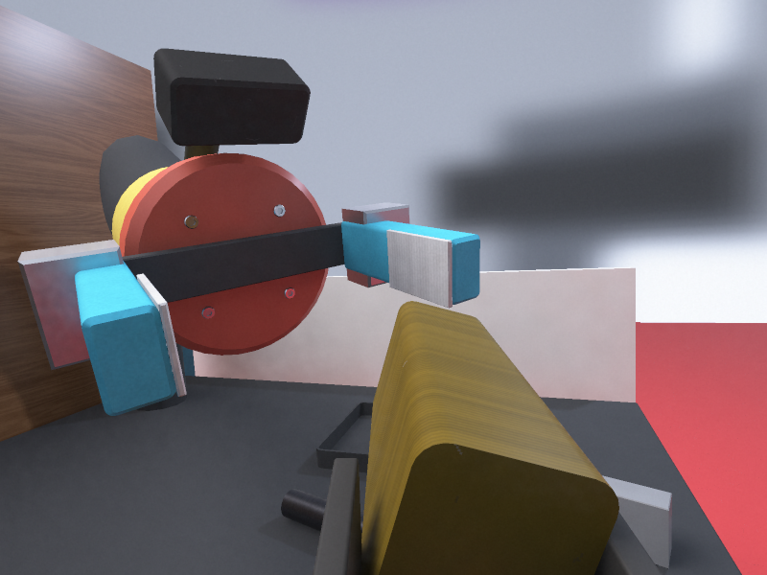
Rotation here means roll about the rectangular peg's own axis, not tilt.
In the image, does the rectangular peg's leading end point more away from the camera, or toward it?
away
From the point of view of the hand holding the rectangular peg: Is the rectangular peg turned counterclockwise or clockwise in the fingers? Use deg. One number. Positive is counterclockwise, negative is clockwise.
-16
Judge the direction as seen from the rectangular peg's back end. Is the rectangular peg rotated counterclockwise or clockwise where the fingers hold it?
clockwise
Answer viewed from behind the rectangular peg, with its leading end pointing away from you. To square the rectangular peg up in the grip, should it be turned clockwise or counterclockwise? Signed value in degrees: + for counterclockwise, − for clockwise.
16
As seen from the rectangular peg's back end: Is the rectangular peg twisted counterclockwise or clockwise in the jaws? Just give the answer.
clockwise
